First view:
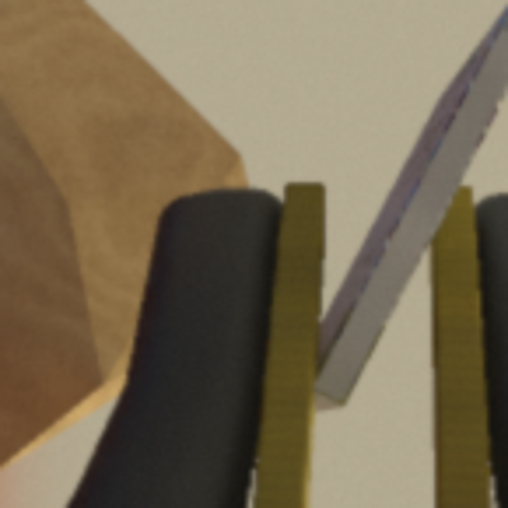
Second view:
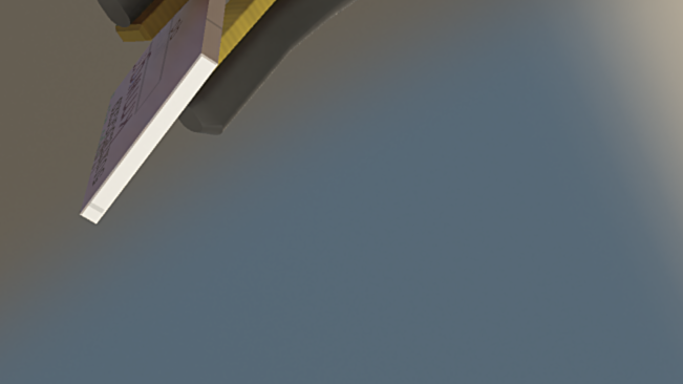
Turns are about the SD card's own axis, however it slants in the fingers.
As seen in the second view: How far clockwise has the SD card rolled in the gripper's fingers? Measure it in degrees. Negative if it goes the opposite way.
-26
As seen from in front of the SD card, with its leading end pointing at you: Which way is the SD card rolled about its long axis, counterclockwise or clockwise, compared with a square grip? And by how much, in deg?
counterclockwise, 26°
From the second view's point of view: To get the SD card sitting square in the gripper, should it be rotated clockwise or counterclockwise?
clockwise
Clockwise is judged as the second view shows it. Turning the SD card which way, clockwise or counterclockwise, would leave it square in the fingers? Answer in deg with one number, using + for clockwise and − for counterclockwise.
26
